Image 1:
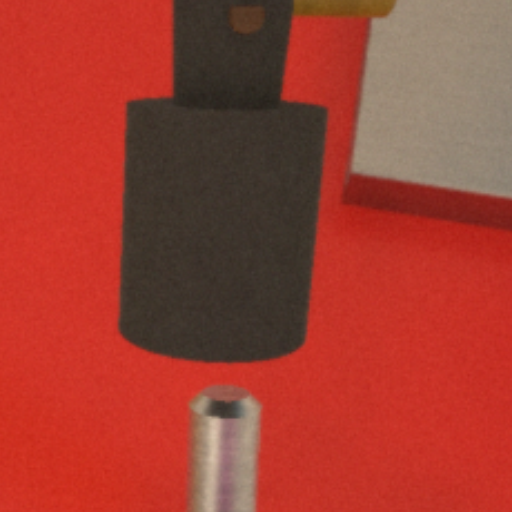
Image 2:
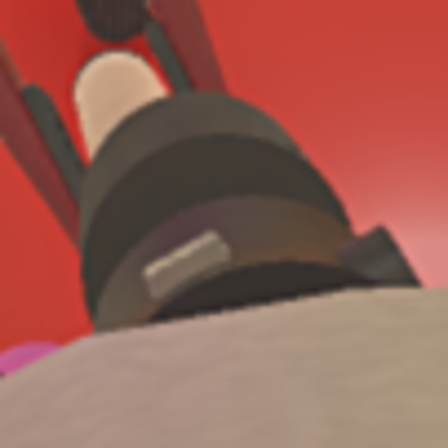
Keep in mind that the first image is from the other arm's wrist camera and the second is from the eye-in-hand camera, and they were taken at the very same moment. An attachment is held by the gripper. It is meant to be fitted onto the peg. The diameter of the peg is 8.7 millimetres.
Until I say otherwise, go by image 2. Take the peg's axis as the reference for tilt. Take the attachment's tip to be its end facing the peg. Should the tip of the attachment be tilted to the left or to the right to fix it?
The tip should be tilted to the left.

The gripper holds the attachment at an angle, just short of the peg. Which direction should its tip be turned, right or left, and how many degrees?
Left, 2 degrees

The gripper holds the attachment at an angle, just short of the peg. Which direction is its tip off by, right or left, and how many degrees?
Right, 2 degrees

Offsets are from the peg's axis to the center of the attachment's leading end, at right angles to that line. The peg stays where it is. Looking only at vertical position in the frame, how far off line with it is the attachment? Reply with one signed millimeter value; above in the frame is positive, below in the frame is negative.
+6.5 mm

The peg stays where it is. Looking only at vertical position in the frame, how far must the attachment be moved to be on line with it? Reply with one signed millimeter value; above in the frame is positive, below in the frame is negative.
-6.5 mm

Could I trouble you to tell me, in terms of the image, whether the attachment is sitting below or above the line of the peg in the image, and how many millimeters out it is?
Above, 6.5 mm
